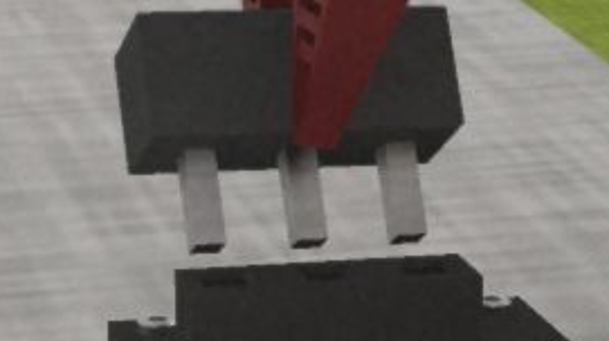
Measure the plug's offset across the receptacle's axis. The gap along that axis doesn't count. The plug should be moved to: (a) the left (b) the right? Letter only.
b

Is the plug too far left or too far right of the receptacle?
left

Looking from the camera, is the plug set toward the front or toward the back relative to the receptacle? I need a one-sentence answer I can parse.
It is set toward the front.

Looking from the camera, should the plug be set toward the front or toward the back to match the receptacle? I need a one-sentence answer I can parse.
It should be set toward the back.

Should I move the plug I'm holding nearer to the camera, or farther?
I should move it farther.

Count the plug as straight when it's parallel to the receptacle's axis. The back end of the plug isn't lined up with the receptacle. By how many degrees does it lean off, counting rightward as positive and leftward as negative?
-8°

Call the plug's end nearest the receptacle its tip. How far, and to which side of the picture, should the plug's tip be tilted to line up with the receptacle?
8° to the left

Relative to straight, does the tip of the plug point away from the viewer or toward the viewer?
toward

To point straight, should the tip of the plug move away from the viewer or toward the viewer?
away

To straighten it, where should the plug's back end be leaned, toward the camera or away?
It should be leaned toward the camera.
